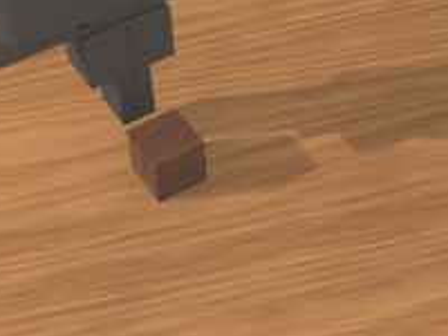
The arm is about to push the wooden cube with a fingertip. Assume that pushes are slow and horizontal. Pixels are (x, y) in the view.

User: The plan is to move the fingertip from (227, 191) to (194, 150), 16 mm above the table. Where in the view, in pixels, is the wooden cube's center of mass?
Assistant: (167, 155)

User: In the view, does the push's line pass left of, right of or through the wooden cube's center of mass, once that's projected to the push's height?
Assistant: Right of it

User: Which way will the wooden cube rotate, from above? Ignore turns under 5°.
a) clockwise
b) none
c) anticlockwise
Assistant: c
